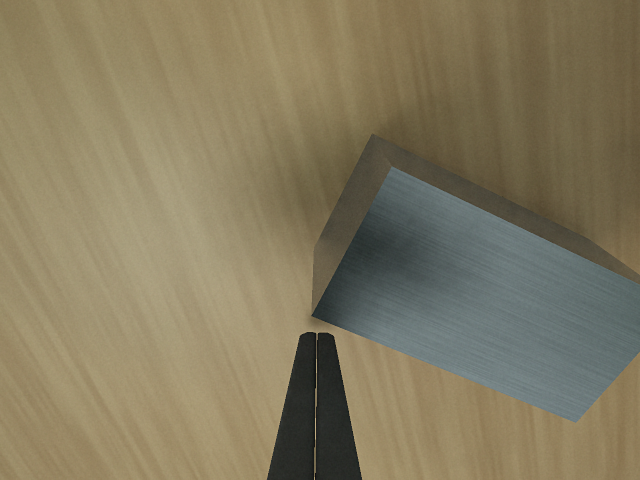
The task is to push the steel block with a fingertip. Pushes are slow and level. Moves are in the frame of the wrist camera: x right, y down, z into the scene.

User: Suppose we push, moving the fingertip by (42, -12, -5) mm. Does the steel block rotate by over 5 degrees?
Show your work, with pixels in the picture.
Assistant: The push goes from (316, 337) to (466, 297).
In the picture, it goes mostly right.
The center of mass is at (469, 271). Projected to the push's height, it's at (455, 251).
The push's line passes below the center of mass.
Pushing right, below the center of mass, turns it counterclockwise.
Answer: Yes.

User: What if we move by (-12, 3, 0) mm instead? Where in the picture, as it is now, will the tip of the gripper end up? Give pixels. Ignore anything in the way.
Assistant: (277, 348)

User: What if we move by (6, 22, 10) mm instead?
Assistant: (336, 400)

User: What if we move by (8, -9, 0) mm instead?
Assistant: (342, 305)
